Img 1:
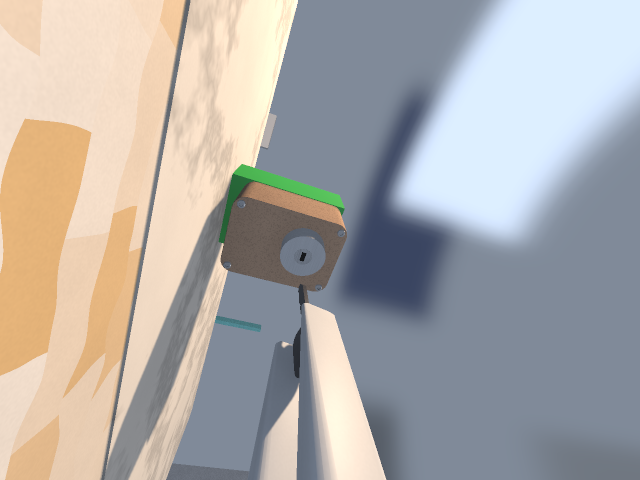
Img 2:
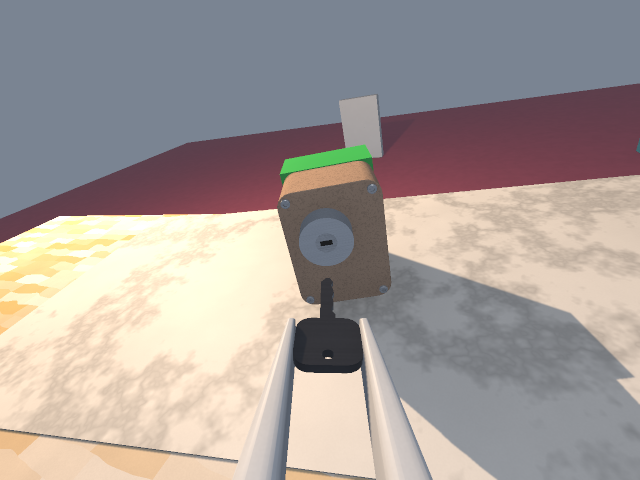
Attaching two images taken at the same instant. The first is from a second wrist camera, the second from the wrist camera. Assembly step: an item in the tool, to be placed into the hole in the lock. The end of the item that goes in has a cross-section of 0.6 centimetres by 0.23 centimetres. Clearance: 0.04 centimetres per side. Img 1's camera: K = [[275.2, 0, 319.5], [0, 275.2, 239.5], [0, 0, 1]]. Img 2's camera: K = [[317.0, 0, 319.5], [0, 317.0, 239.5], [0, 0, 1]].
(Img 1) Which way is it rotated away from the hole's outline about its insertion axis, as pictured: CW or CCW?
CW

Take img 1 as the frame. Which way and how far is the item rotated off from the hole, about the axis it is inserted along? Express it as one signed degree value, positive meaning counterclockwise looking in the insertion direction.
-11°

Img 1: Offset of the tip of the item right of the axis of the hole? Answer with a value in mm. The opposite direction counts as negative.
-0.9

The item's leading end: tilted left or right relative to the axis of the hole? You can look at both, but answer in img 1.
left

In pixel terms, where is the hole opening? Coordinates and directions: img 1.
(302, 256)

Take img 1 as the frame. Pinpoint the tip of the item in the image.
(301, 285)

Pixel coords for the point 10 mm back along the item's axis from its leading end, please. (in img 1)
(302, 297)

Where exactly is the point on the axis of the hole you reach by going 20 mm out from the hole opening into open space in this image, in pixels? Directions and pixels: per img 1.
(302, 273)

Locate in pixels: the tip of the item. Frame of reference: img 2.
(327, 280)

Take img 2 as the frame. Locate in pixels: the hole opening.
(326, 243)

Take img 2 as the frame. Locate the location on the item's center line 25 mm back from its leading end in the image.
(327, 314)

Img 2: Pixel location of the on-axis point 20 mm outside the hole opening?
(327, 263)

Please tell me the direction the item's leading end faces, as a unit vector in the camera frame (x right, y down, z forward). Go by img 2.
[0.02, -0.41, 0.91]

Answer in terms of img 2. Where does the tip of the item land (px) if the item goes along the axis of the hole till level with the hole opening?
(326, 244)

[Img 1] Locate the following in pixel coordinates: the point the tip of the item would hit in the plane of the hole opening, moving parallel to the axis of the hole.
(301, 256)

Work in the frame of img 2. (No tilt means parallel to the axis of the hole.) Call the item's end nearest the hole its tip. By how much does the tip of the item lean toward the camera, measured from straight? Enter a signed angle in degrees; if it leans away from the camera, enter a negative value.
-5°

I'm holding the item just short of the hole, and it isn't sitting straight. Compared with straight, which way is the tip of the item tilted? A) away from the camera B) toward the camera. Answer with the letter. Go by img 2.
A
